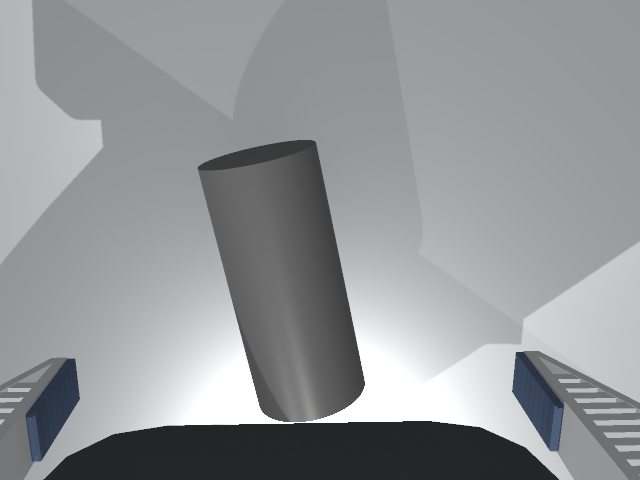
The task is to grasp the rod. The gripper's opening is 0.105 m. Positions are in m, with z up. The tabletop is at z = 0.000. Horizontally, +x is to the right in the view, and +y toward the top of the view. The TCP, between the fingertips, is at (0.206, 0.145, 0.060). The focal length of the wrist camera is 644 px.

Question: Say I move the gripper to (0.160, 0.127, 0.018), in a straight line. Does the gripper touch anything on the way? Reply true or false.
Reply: true

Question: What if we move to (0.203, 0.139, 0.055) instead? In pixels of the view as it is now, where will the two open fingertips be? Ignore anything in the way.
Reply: (74, 387) and (494, 381)

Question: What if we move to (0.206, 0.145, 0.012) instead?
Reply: (128, 303) and (464, 299)
